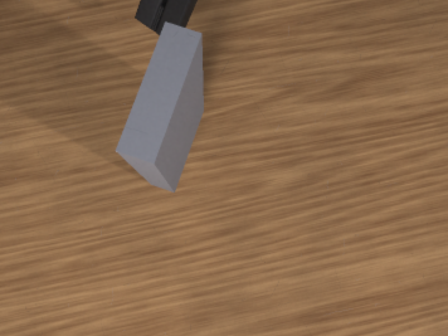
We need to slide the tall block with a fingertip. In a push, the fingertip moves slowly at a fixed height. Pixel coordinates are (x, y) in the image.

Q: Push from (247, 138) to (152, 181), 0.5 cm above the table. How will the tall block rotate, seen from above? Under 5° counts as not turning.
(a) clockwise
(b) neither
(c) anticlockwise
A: a

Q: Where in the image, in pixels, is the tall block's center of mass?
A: (171, 125)
